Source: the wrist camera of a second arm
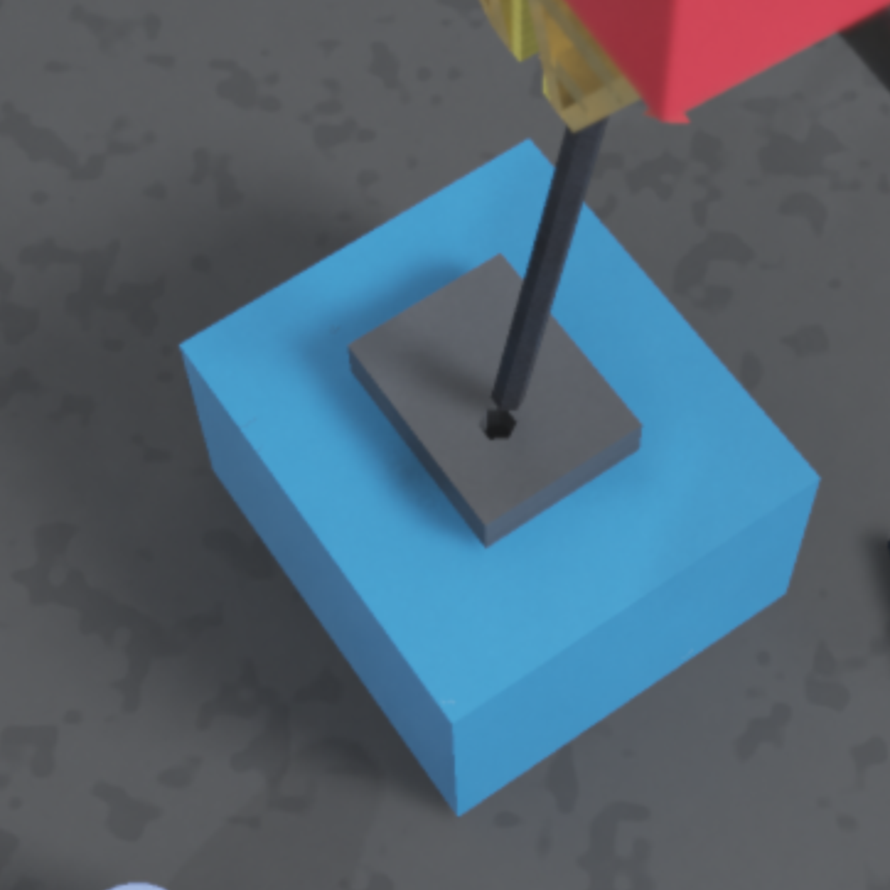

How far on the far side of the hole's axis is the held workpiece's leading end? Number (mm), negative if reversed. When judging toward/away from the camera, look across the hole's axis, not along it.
2
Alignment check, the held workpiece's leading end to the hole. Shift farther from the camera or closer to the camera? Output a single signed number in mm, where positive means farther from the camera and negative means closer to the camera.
-2
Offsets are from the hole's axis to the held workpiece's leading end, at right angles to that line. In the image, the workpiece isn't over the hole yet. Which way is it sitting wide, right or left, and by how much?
Right, 1 mm
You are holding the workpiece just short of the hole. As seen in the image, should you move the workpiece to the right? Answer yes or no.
No
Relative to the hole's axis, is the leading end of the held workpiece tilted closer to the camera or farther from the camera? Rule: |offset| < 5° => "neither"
closer
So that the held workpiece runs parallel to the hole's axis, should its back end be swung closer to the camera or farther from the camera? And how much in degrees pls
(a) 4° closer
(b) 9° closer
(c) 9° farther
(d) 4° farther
b
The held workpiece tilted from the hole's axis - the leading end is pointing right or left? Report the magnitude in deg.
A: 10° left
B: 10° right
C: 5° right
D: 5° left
A
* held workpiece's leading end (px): x=507, y=399
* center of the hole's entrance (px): x=497, y=423
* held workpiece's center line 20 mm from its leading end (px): x=541, y=282
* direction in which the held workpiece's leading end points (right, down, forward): [-0.15, 0.61, 0.78]
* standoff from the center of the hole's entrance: 2 mm
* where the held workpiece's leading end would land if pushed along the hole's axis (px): x=507, y=409
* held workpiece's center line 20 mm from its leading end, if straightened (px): x=507, y=306
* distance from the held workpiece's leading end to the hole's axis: 2 mm
